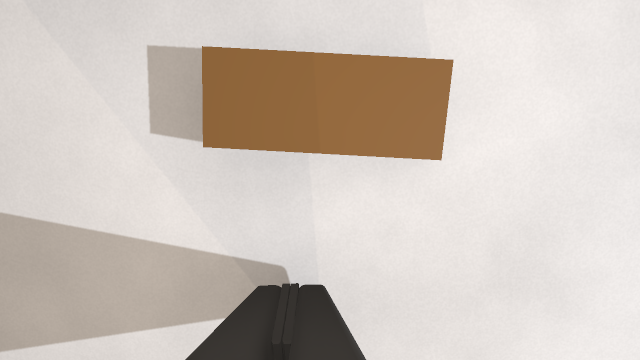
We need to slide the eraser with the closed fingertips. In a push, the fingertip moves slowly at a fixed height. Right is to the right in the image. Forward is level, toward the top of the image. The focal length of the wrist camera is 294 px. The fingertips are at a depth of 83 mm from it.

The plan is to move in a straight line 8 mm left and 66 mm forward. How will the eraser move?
It slides, and turns clockwise by about 45° (seen from above).
